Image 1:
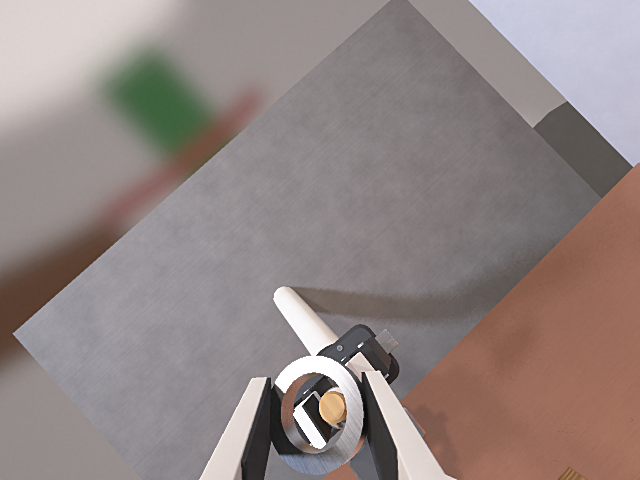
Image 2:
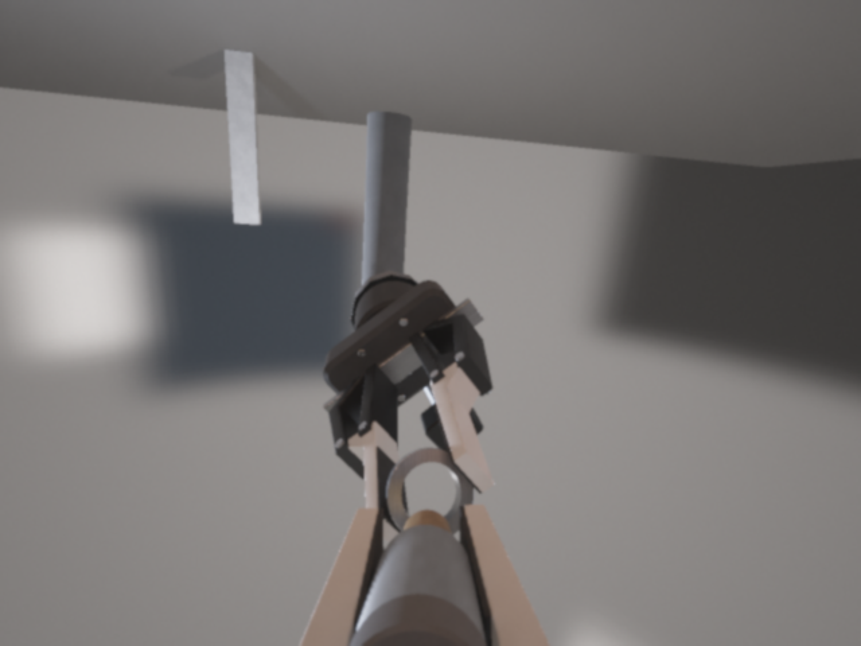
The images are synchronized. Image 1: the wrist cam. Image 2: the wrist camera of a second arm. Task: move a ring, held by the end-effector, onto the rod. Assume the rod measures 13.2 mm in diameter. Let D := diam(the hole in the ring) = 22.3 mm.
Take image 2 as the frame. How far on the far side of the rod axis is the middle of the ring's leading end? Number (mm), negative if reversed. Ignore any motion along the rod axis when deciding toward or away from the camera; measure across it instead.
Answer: -1.7

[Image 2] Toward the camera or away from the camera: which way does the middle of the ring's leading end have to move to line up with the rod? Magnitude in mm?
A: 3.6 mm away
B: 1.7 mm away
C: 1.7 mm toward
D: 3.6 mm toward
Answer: B

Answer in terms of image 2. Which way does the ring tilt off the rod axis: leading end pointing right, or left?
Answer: right
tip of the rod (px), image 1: (332, 406)
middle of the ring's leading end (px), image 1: (322, 409)
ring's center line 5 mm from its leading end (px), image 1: (317, 410)
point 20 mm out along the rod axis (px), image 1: (326, 406)
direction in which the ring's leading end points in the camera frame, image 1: [0.33, 0.45, 0.83]
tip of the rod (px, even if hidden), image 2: (427, 533)
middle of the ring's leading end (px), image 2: (431, 494)
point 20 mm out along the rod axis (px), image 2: (428, 512)
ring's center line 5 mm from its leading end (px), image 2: (429, 492)
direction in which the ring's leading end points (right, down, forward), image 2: [0.13, -0.27, -0.95]
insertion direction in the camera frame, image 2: [-0.01, -0.18, -0.98]
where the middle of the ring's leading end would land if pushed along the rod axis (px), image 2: (429, 527)
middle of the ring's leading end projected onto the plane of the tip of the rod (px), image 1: (336, 409)
